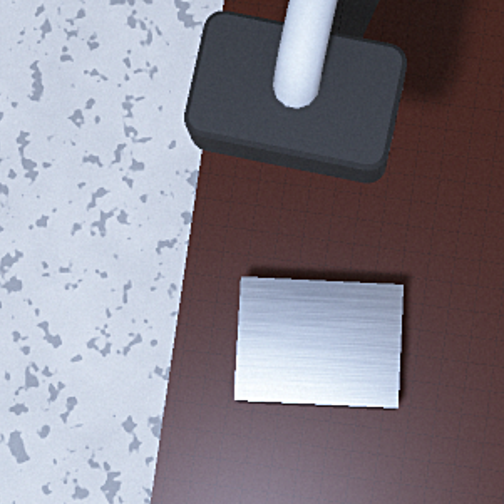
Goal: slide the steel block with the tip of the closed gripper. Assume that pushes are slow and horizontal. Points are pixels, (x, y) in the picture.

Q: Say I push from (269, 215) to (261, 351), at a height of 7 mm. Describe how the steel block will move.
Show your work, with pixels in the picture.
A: In the picture, it goes mostly down.
The center of mass is at (319, 345).
The push's line passes left of the center of mass.
Pushing down, left of the center of mass, turns it counterclockwise.
Answer: It slides, and turns counterclockwise by about 30° (seen from above).
